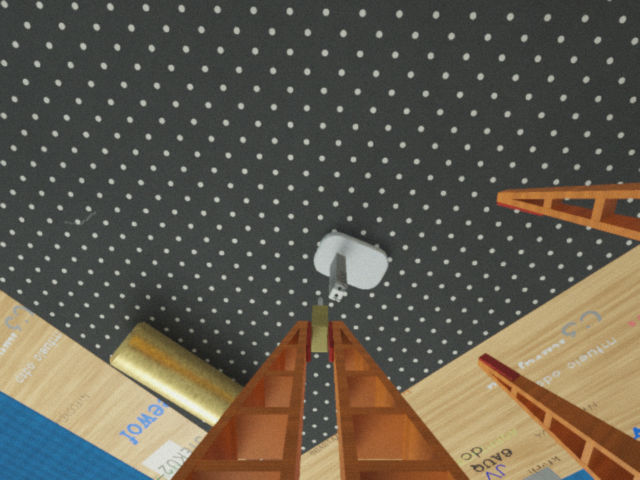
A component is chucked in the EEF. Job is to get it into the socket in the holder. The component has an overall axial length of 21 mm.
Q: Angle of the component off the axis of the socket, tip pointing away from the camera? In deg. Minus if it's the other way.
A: 8.3
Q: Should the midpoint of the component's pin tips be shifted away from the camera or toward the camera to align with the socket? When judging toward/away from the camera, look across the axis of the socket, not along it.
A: away
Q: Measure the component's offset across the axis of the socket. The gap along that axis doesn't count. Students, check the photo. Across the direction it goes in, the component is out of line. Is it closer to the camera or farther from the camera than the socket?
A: Closer
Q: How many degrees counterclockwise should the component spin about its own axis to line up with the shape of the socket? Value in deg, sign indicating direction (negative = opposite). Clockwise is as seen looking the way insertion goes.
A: -23.0
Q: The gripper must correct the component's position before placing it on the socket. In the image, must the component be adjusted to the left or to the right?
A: To the right
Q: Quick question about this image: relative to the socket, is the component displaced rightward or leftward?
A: It's displaced leftward.
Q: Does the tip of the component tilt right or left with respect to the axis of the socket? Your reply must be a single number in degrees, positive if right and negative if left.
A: -1.6
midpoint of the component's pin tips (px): [320, 304]
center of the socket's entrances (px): [338, 292]
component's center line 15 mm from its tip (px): [320, 327]
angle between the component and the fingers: 2.7 deg
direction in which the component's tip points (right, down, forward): [0.01, -0.27, 0.96]
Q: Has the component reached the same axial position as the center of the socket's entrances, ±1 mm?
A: no
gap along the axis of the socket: 27.6 mm
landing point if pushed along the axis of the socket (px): [322, 264]
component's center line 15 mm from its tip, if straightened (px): [318, 333]
